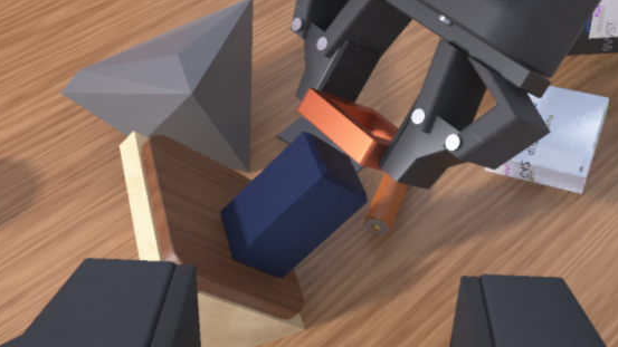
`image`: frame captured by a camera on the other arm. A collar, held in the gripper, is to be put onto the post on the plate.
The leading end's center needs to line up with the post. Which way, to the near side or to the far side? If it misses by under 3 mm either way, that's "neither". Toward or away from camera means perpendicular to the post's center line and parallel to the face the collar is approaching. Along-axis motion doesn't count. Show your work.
Leading end at (361, 146), post at (339, 163)
Gap along the axis ≈ 9.6 mm
Pushed straight on, it lands at (341, 164)
Its miss has a component of 0.9 px to the far side
Scale that way ≈ 0.94 px/mm
Offset = 0.9 / 0.94 = 1.0 mm
Answer: neither
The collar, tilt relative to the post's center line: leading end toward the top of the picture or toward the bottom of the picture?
down
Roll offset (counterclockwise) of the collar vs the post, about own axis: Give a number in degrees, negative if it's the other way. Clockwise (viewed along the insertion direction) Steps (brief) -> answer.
Across its leading end, its midline runs from (330, 119) to (395, 174)
Matched to the post, that would run from (338, 122) to (387, 171)
So it's rolled about 12° counterclockwise
Answer: 12
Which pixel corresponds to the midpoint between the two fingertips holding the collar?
(359, 141)
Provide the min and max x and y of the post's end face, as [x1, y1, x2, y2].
[311, 133, 366, 193]
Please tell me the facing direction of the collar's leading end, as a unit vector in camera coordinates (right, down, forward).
[-0.51, 0.83, 0.23]
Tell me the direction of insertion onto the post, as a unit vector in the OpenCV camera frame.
[-0.72, 0.64, 0.28]
